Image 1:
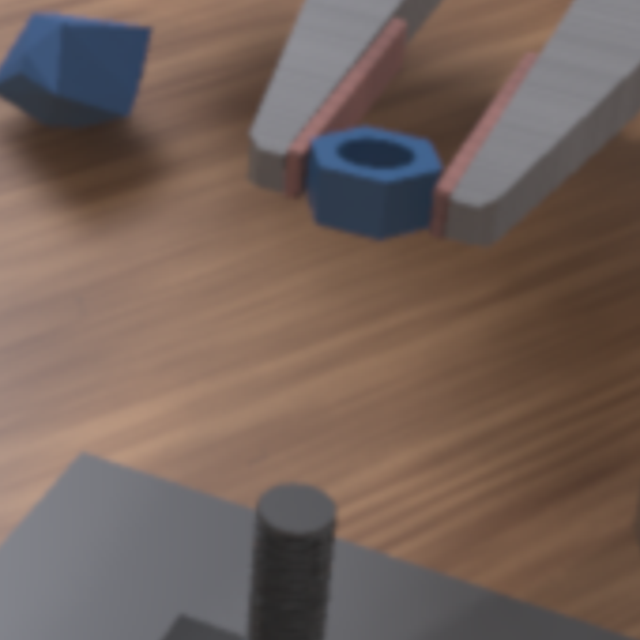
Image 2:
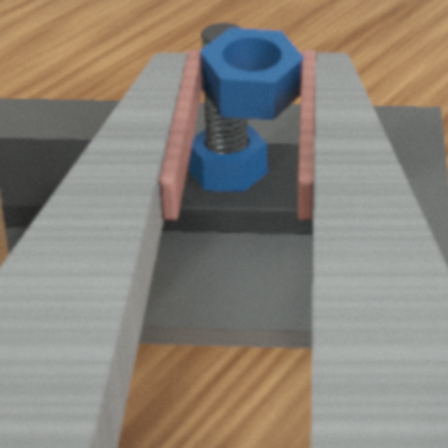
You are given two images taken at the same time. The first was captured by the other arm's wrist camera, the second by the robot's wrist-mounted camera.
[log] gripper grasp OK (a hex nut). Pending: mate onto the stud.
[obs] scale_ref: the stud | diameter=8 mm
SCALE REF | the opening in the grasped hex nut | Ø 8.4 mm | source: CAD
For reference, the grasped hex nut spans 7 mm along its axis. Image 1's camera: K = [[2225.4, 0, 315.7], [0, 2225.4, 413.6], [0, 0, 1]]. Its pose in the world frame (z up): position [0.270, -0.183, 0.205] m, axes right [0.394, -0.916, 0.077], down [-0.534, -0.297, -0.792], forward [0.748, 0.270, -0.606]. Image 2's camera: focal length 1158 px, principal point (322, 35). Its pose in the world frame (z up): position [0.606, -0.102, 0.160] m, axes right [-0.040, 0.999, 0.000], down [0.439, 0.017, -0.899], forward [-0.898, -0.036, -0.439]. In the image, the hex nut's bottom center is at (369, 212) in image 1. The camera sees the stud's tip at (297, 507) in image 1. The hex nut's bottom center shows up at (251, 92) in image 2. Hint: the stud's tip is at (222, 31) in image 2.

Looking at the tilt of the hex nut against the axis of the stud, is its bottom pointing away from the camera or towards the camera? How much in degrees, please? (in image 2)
8° away

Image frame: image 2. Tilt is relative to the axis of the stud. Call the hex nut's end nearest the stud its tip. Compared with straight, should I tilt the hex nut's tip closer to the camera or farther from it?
Closer to the camera.

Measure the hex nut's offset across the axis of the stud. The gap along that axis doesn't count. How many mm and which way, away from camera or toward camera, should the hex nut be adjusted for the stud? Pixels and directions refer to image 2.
39.1 mm away from the camera.

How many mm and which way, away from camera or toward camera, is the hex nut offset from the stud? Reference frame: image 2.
39.1 mm toward the camera.
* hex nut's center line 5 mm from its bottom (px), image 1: (374, 169)
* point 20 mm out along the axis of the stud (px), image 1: (313, 334)
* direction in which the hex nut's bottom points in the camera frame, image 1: [-0.08, 0.87, 0.48]
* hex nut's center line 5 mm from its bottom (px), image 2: (252, 64)
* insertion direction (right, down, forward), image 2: [0.00, 0.90, 0.44]
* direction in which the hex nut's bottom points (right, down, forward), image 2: [-0.05, 0.83, 0.56]
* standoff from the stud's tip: 8.8 mm
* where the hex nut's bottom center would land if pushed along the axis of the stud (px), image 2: (253, 145)
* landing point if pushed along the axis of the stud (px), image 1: (362, 281)

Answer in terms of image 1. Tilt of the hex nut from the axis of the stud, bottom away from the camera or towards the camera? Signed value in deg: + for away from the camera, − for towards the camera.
-8

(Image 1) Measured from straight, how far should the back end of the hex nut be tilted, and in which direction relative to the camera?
8°, toward the camera
